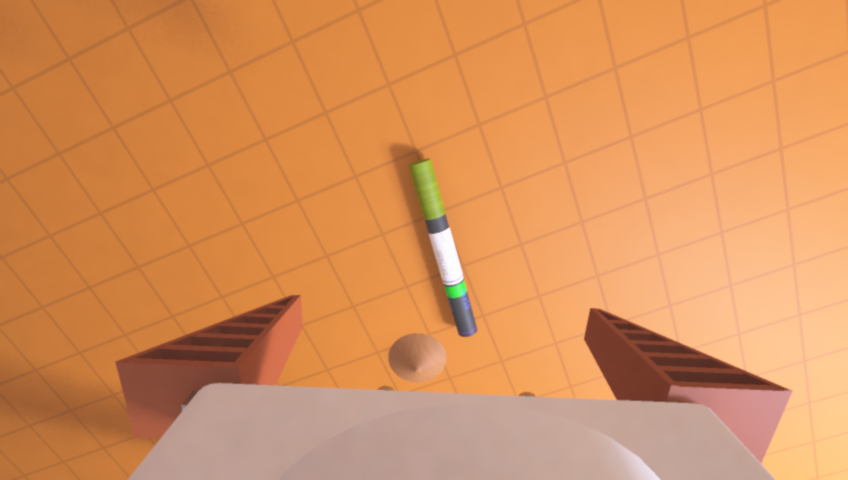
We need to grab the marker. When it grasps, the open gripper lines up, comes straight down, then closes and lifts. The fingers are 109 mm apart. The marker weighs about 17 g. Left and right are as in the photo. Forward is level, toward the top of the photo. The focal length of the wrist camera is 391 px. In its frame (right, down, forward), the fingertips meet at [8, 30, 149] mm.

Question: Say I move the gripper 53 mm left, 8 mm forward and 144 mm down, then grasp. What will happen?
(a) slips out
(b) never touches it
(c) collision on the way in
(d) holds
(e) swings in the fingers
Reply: c

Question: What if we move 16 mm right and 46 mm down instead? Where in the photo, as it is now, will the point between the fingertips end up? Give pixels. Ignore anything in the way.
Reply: [472, 269]

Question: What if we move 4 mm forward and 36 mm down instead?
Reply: [441, 269]

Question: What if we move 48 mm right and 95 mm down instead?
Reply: [517, 237]

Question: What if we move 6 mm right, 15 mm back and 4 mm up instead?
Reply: [459, 357]
